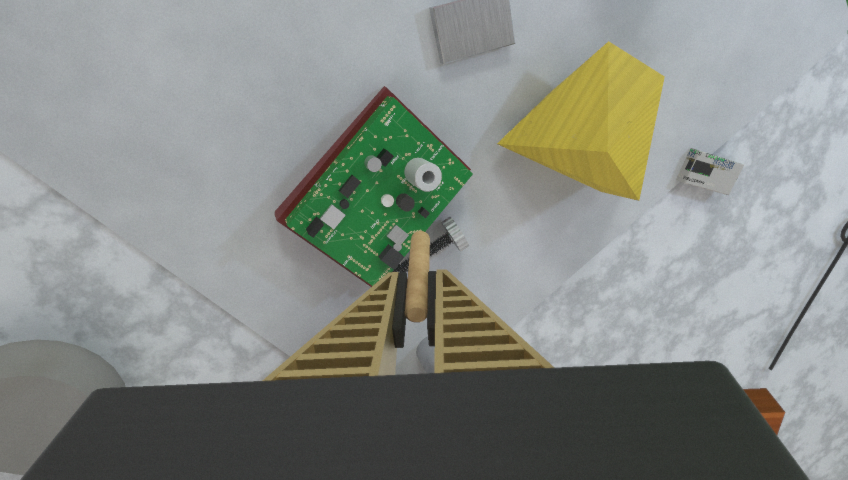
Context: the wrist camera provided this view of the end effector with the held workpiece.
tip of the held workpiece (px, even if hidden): (420, 238)
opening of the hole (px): (428, 177)
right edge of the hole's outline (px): (434, 177)
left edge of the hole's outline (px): (422, 178)
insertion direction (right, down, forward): [-0.35, -0.30, 0.89]
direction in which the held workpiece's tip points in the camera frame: [0.02, -0.46, 0.89]
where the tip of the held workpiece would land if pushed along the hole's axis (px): (362, 186)
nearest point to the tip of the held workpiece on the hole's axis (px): (509, 223)
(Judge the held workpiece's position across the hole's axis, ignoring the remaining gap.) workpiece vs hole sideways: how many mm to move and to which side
30 mm, right
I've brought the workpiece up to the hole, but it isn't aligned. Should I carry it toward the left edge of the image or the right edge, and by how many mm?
The right edge, 30 mm
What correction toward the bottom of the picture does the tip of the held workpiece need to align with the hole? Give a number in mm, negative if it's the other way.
-1
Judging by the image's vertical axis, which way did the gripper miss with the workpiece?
Down
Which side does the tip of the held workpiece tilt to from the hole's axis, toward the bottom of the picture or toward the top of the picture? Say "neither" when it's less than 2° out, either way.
up
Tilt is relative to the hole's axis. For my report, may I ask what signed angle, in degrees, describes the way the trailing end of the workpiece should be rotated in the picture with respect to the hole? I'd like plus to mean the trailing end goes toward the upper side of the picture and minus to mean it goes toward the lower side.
+8.9°
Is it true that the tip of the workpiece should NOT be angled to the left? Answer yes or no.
no
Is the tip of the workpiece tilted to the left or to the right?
The tip is tilted to the right.
